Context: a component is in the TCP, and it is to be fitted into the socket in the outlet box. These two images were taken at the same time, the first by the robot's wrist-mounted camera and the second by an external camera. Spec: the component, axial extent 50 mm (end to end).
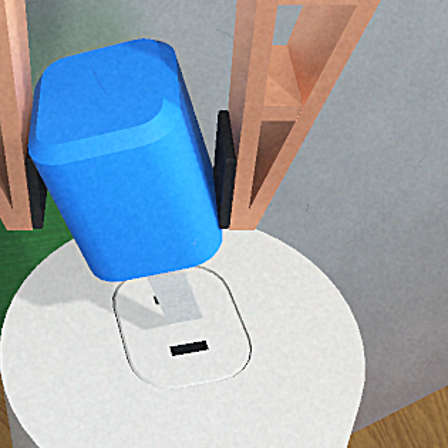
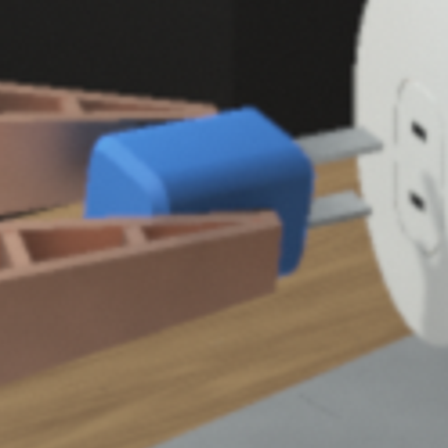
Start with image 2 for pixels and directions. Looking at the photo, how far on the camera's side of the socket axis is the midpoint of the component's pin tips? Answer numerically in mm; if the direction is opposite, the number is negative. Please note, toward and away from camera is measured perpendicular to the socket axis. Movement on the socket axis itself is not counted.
-0.3
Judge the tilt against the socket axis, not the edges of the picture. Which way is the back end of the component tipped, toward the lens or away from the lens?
Toward the lens
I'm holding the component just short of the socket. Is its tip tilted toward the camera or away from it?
Away from the camera.
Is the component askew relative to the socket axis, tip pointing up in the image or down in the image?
up
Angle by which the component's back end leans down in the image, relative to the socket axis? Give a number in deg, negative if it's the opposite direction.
6
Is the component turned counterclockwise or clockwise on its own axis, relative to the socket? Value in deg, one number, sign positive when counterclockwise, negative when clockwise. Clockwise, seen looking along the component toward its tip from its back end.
-13
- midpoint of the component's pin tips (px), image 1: (184, 291)
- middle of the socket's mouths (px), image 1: (180, 322)
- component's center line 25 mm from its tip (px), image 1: (146, 202)
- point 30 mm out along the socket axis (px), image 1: (186, 207)
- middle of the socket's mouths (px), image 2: (418, 167)
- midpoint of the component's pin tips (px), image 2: (368, 170)
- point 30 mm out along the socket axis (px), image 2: (250, 182)
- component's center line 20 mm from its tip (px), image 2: (271, 191)
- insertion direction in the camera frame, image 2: [0.94, -0.09, 0.34]
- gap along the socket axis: 8.9 mm
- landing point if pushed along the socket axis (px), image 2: (417, 166)
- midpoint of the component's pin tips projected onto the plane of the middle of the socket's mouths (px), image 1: (182, 322)
